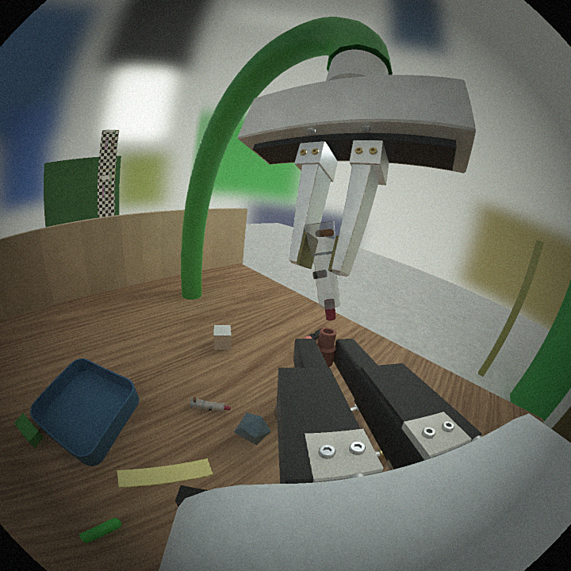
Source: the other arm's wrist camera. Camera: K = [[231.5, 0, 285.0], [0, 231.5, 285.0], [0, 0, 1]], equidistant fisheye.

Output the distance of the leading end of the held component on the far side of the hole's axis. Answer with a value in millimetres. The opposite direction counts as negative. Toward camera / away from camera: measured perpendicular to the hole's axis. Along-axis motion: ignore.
1.1
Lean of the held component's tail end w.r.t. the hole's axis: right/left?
Left
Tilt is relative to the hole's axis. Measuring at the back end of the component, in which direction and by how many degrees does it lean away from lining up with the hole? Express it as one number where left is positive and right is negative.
+14°
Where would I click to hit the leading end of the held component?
(331, 318)
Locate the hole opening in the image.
(328, 331)
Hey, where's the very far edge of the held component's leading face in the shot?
(331, 316)
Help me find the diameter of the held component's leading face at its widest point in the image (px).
10
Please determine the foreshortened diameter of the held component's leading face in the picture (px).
4
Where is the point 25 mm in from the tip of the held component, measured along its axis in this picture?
(326, 277)
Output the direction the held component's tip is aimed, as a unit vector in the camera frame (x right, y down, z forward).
[0.16, 0.96, 0.22]
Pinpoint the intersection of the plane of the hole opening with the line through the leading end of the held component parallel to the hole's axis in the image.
(329, 330)
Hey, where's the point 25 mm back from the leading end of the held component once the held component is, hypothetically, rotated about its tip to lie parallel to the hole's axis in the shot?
(337, 277)
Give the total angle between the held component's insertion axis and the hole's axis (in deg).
14
